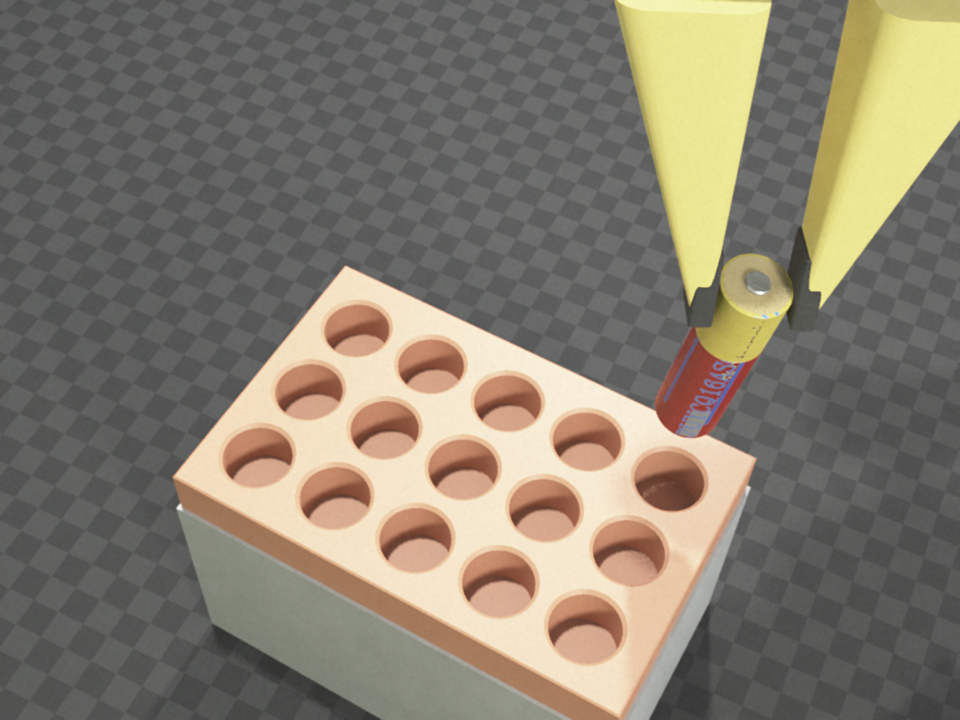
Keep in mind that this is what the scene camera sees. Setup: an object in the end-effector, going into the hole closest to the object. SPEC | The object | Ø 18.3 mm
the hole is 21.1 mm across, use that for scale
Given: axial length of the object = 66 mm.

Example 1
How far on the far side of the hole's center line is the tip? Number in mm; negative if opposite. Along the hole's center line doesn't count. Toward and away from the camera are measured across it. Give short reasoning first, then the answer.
Tip at [686, 409], hole at [669, 478]
Gap along the axis ≈ 36.0 mm
Pushed straight in, it lands at [669, 476]
Its miss has a component of 2.6 px farther from the camera
Scale that way ≈ 2.83 px/mm
Offset = 2.6 / 2.83 = 0.9 mm
Answer: 0.9
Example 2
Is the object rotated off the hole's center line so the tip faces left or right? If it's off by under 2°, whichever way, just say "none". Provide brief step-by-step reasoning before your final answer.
Tip at [686, 409]
50 mm back along its center line: [738, 317]
If it were straight, that would be at [715, 298]
The difference has a component of 27.0 px right
At about 4.07 px/mm, that's 27.0 / 4.07 = 6.6 mm
Its back end leans asin(6.6 / 50) = 8° that way, so its tip points left
Answer: Left
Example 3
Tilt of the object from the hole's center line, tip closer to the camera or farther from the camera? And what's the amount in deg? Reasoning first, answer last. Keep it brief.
If it were straight, the object would be seen about 35° from end-on
It's seen about 32° from end-on
Its back end leans 35 - 32 = 3° closer to the camera, so its tip points farther from the camera
Answer: Farther, 3°
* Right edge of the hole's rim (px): [704, 488]
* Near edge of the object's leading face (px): [679, 437]
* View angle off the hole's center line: 32°
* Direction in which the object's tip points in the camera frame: [-0.13, 0.49, 0.86]
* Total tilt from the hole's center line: 9°
